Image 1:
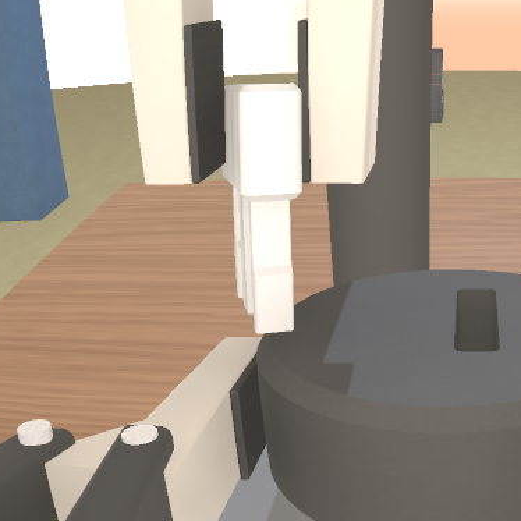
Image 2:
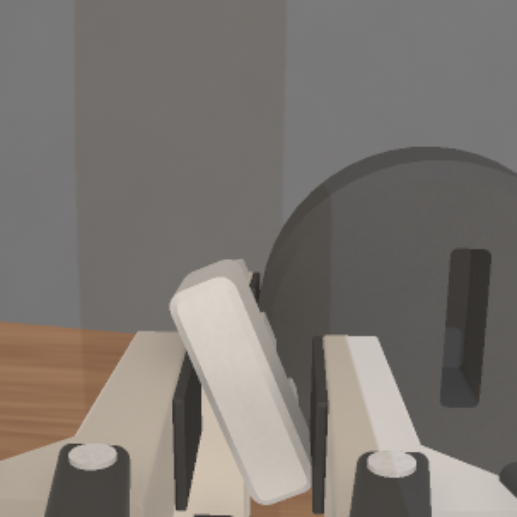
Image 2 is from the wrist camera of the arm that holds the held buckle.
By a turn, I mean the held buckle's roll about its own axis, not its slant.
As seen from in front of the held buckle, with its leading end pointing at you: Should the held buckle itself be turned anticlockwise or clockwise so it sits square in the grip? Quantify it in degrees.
anticlockwise, 23°

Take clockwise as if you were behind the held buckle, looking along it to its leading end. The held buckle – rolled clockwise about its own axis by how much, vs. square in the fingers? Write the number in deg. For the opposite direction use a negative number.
-23
